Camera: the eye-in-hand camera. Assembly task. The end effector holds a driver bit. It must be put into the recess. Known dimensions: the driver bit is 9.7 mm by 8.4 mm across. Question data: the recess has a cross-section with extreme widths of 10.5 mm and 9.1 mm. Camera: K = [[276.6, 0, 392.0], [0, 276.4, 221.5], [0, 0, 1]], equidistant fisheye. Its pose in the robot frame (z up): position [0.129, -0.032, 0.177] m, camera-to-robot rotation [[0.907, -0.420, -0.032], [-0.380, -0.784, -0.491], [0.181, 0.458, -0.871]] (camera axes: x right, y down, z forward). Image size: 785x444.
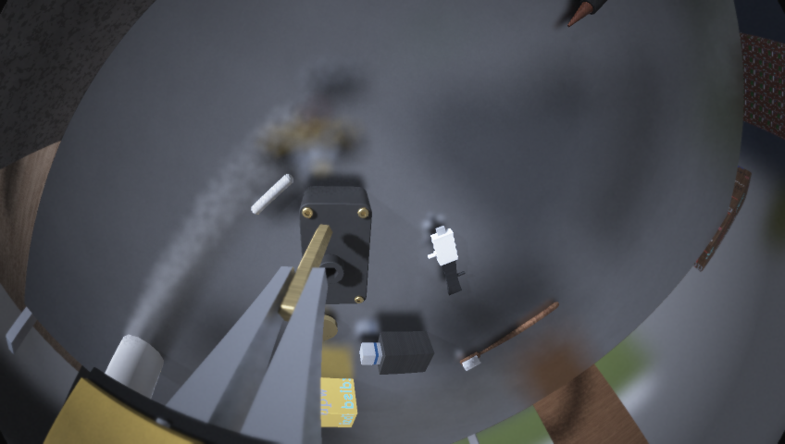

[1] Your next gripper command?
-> Swing the driver bit's rear end 11° right, pivoting on its tip. Shift the driver bit 4 mm right and 31 mm away from the camera. Then push it straight in.

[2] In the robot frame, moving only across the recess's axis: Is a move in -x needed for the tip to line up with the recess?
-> Yes

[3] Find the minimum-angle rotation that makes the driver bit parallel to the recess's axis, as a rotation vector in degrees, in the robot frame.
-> [5, 9, 0]

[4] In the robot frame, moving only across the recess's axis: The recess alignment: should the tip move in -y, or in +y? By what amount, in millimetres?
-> -y, 29 mm

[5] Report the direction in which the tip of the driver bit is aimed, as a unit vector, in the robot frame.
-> [0.16, -0.09, -0.98]

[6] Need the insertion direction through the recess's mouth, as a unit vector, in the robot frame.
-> [0.00, 0.00, -1.00]

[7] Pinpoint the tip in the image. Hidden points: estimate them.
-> [324, 230]

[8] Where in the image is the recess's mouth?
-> [330, 273]

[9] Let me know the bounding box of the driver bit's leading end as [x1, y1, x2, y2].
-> [318, 224, 331, 236]

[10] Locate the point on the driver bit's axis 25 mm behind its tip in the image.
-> [314, 254]

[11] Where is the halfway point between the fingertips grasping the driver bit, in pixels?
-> [305, 274]

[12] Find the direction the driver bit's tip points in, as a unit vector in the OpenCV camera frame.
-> [0.00, -0.44, 0.90]

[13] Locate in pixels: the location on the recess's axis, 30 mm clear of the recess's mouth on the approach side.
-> [330, 306]

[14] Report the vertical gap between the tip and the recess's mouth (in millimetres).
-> 1 mm

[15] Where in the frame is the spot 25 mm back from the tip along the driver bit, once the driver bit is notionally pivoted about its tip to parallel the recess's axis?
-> [323, 255]

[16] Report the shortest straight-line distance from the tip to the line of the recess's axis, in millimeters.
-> 31 mm
